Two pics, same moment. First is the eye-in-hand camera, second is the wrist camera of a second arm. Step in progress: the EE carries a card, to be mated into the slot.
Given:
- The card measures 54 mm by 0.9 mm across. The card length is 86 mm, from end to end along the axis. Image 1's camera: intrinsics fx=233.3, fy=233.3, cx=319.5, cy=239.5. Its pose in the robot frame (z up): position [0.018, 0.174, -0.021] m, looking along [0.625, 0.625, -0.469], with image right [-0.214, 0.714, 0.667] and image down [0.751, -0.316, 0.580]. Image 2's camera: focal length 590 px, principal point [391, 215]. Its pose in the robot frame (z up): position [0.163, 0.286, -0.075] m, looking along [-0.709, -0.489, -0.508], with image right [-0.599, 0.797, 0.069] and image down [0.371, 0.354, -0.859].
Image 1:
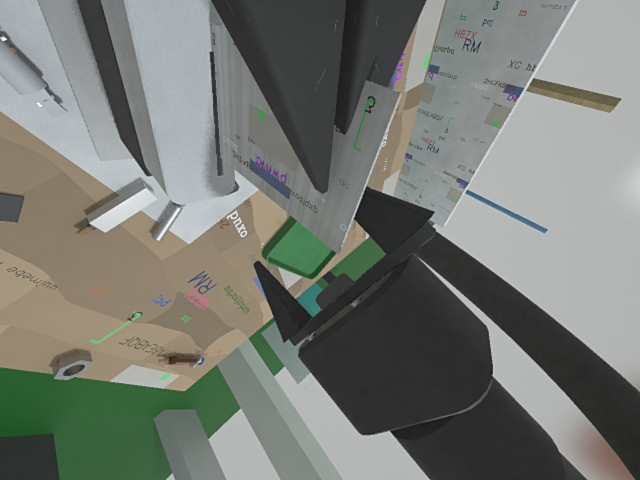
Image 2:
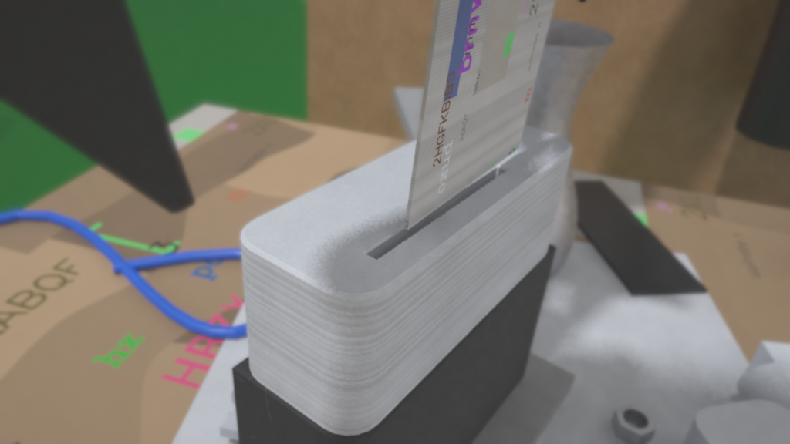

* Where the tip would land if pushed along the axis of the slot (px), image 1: [216, 100]
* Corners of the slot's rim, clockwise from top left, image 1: [210, 51], [217, 52], [223, 175], [218, 176]
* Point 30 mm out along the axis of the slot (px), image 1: [249, 147]
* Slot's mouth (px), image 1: [217, 123]
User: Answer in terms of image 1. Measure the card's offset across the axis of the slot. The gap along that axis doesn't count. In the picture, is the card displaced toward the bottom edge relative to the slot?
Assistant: No
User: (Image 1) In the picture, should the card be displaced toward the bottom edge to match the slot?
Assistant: Yes
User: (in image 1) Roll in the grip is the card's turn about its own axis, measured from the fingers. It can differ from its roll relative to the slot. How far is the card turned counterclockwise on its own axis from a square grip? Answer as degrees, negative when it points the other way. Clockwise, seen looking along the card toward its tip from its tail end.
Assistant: -14.3
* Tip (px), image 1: [217, 101]
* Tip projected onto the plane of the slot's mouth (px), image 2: [467, 189]
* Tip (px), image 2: [468, 184]
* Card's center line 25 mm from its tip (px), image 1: [248, 121]
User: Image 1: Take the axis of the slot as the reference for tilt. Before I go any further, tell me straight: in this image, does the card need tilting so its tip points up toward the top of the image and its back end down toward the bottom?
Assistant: No
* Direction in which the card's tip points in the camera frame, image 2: [-0.10, 0.83, 0.55]
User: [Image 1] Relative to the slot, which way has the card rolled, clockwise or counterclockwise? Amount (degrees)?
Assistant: Counterclockwise, 1.1°
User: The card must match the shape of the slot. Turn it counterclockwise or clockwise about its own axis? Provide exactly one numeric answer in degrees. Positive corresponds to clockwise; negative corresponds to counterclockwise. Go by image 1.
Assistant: 1.1
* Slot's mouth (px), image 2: [446, 204]
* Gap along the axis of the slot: 1.6 mm
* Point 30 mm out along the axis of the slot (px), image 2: [462, 79]
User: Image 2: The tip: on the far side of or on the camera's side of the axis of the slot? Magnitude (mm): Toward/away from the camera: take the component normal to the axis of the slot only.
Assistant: Far side, 9.0 mm
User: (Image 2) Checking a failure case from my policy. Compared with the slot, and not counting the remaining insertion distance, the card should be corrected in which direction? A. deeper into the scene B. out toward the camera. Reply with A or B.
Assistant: B
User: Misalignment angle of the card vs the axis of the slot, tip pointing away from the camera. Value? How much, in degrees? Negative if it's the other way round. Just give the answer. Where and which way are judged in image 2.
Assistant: 2.6
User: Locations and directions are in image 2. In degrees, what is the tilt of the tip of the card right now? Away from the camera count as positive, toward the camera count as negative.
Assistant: +2.6°
